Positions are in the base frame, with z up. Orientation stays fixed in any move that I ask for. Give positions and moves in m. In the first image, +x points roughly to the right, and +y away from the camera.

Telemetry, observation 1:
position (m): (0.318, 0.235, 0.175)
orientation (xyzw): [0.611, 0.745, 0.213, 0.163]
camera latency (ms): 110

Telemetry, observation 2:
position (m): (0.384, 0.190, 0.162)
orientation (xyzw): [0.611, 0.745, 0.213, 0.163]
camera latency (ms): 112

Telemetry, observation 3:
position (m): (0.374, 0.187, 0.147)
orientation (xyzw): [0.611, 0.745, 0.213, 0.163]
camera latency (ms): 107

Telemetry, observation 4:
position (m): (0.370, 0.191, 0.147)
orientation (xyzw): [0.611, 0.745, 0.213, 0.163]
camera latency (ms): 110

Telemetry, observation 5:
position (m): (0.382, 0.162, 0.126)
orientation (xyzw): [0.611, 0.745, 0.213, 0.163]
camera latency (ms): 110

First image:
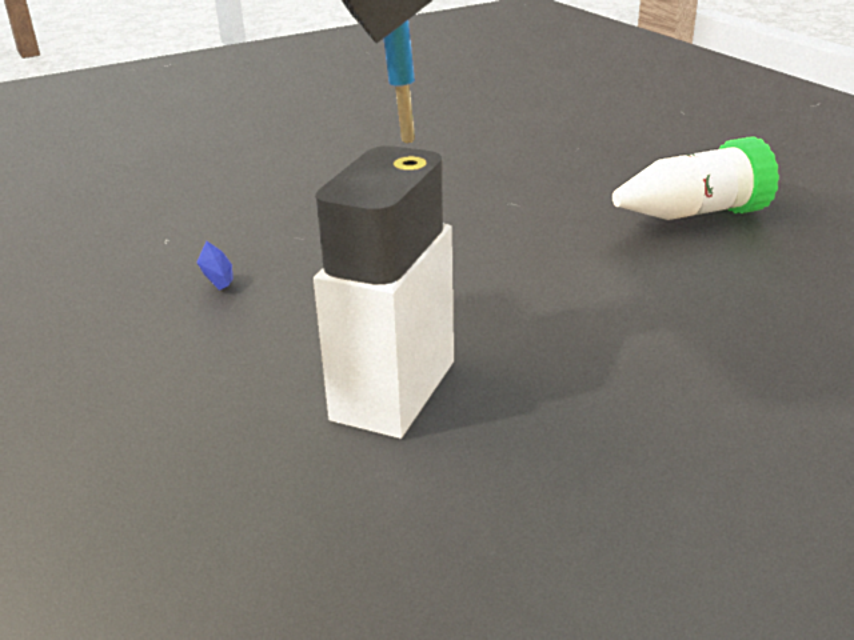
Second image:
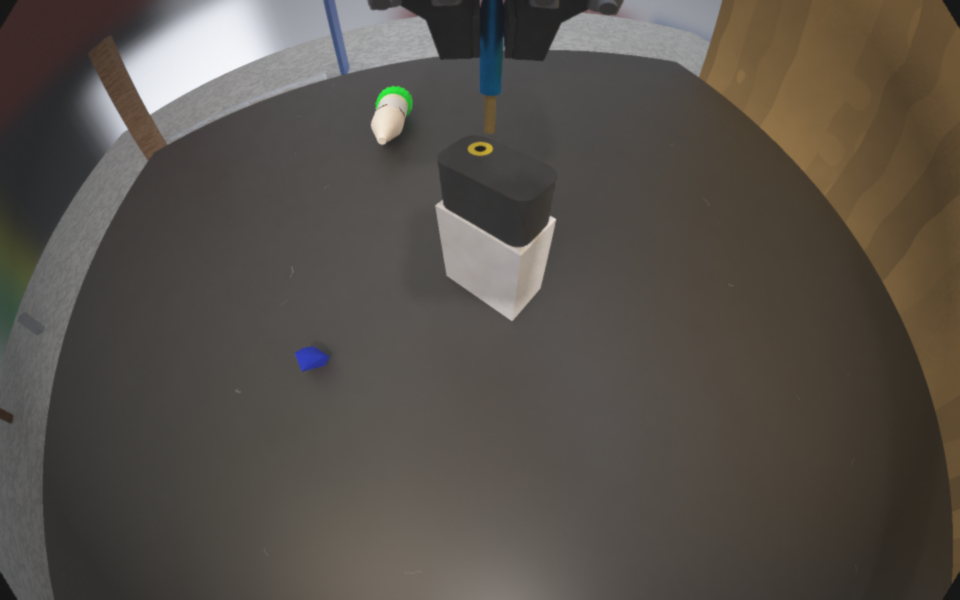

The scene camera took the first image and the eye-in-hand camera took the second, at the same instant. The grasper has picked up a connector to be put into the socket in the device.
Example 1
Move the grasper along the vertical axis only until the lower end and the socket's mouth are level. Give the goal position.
(0.382, 0.162, 0.118)

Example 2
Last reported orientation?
[0.611, 0.745, 0.213, 0.163]
